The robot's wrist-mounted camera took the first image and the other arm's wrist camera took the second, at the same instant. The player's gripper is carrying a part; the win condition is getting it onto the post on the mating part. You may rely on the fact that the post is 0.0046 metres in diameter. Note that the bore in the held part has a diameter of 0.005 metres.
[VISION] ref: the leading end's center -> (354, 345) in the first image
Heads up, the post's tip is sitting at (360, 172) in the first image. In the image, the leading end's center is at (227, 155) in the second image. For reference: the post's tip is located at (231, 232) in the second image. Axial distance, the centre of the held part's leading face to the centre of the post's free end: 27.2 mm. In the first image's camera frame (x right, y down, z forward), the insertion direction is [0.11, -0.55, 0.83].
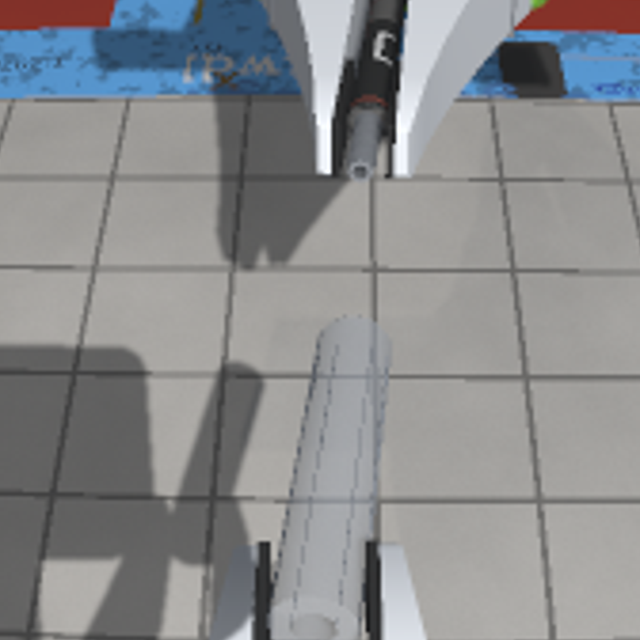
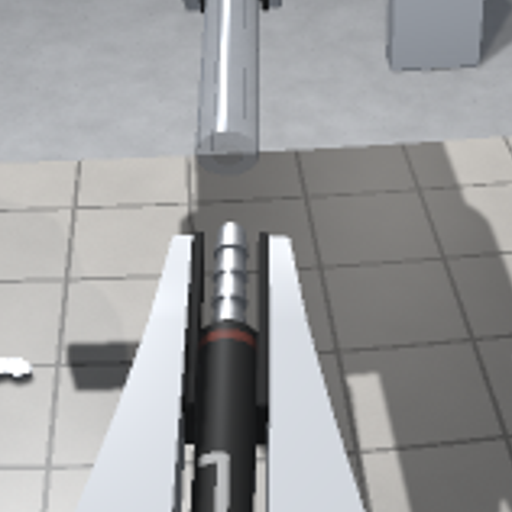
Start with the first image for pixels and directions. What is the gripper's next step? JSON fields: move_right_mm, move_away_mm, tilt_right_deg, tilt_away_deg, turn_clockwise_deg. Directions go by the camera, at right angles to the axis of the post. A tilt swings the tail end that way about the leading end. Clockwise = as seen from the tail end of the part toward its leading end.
{"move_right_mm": -2.8, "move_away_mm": -12.3, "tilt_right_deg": 0, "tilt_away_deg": 0, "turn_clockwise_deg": 0}
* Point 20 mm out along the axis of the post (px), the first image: (349, 239)
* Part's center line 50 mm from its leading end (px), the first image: (315, 612)
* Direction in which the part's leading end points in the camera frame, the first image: [0.11, -0.55, 0.83]
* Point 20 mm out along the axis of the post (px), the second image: (234, 129)
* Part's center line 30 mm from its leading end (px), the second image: (231, 37)
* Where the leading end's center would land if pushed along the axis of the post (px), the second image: (222, 289)
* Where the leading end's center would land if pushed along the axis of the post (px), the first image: (368, 244)
